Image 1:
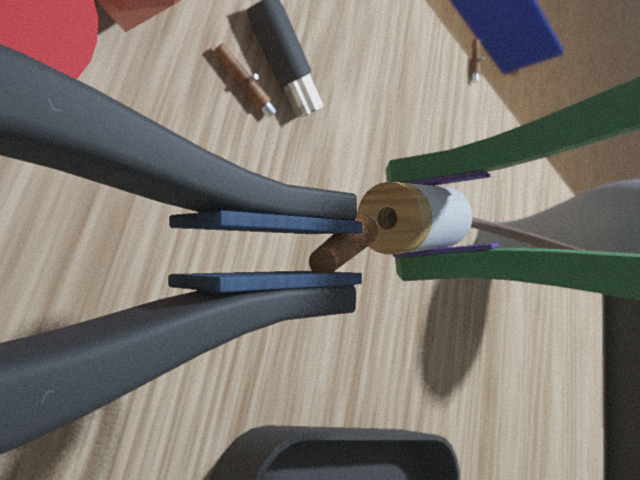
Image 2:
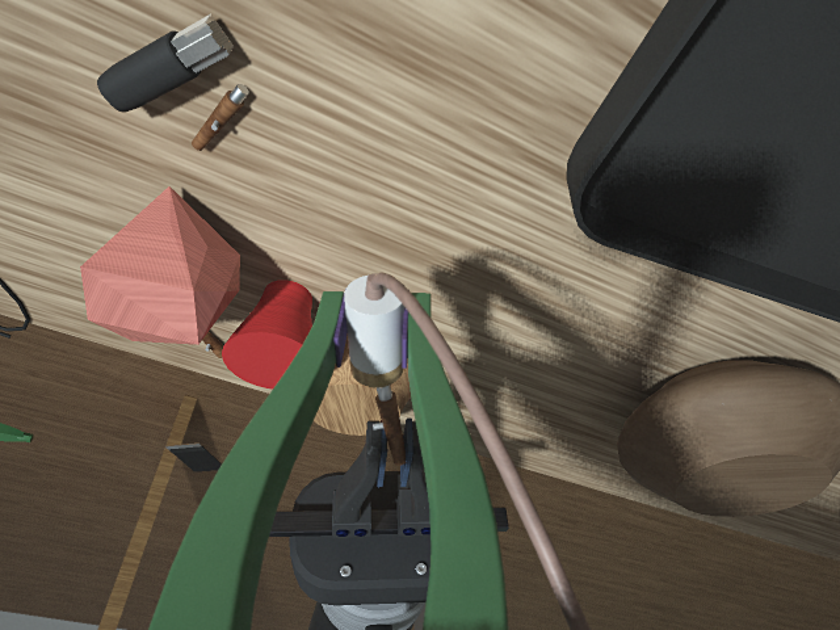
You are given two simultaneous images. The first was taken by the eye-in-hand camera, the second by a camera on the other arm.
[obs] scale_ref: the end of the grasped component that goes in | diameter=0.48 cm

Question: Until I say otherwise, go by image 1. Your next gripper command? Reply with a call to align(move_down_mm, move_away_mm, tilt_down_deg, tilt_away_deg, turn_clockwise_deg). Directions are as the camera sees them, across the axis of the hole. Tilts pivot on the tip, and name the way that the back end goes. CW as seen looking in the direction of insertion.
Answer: align(-1.6, 0.0, -10, 18, 0)
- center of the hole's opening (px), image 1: (387, 218)
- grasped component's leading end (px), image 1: (367, 225)
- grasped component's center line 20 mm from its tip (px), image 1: (343, 245)
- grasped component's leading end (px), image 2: (382, 383)
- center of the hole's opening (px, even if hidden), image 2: (377, 366)
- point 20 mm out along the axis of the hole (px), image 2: (378, 404)
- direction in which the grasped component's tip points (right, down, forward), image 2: [-0.16, -0.89, -0.44]
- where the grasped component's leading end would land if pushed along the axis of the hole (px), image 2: (382, 366)
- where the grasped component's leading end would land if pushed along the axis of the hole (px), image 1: (387, 225)
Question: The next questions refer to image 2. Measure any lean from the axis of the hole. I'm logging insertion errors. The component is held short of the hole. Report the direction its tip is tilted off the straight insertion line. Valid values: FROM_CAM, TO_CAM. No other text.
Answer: FROM_CAM
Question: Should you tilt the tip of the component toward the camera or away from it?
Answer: toward
